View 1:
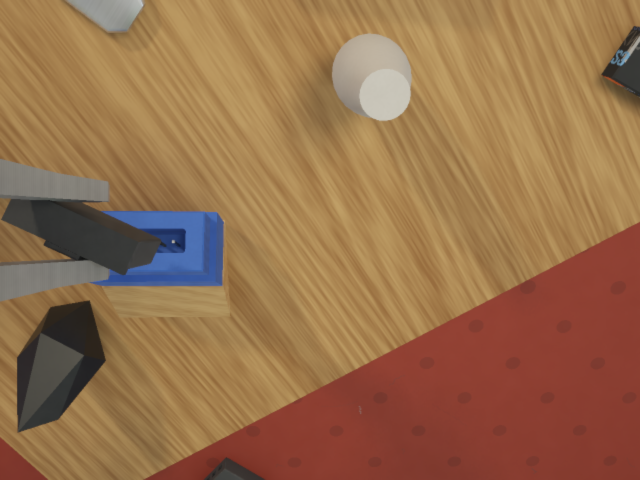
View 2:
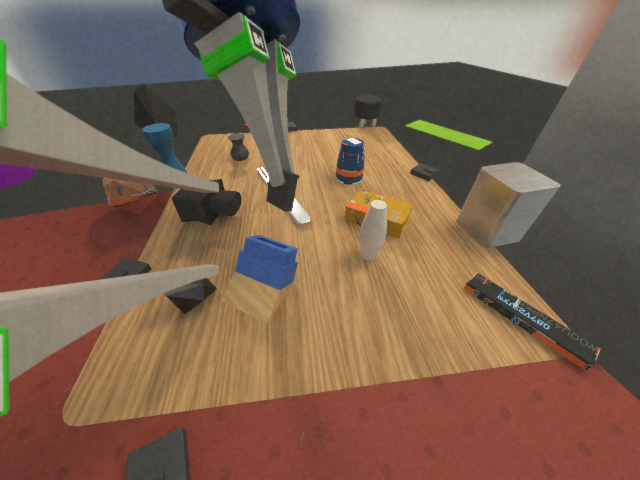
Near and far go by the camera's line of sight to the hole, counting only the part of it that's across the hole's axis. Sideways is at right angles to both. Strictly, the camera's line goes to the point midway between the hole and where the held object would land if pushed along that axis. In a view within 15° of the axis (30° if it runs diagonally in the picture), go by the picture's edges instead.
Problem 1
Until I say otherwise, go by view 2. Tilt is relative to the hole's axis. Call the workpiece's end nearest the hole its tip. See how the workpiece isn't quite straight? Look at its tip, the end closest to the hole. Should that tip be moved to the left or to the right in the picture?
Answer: Left
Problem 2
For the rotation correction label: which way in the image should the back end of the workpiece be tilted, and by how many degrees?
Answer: Right, 4°
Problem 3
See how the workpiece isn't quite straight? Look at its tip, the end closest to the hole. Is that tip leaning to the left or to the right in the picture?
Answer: Right
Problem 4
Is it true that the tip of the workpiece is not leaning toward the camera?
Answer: Yes
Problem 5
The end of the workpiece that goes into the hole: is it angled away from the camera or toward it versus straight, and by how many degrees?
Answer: Away from the camera, 9°
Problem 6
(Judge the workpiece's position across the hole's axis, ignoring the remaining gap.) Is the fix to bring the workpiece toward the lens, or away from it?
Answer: Away from the lens, 1.6 mm.
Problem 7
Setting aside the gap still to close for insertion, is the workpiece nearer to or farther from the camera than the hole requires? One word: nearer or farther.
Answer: nearer
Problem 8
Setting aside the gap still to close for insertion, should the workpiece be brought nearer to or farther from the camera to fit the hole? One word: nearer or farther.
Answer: farther
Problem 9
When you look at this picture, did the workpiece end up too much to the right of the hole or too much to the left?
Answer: left
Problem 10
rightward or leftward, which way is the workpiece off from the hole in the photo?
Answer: leftward
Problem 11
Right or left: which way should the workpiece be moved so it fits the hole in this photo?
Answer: right
